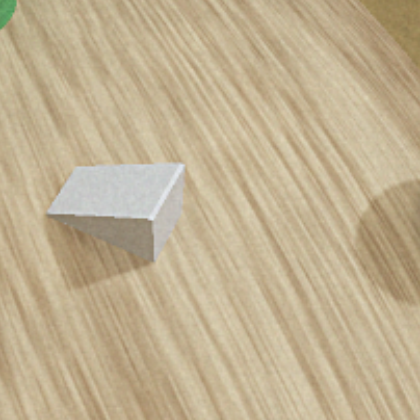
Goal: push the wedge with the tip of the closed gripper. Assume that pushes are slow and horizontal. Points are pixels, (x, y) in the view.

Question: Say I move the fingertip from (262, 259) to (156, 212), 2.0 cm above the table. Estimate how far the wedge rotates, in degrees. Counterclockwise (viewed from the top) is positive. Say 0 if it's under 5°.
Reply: 0
